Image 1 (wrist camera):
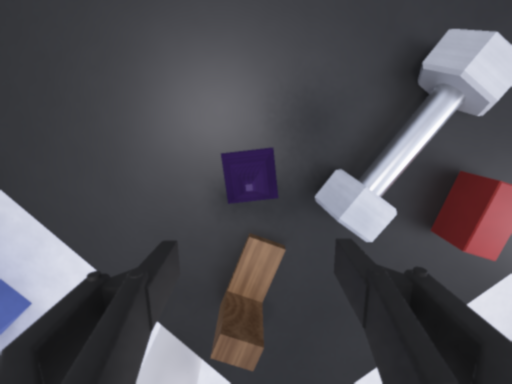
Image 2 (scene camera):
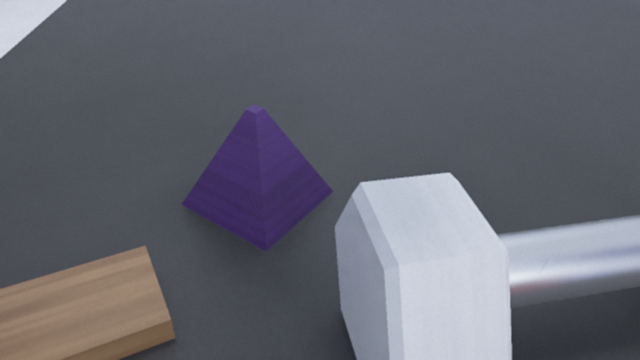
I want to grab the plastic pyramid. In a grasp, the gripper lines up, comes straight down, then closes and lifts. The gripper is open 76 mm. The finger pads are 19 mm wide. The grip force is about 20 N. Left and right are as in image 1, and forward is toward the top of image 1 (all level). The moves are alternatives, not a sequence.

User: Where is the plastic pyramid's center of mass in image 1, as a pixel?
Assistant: [249, 179]

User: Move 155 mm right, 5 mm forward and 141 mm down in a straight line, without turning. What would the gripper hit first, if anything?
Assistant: The dumbbell

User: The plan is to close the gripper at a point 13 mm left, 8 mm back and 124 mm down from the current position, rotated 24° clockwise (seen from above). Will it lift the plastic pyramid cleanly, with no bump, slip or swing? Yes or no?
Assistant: No

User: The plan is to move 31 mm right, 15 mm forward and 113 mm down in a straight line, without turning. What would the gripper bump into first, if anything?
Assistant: The dumbbell
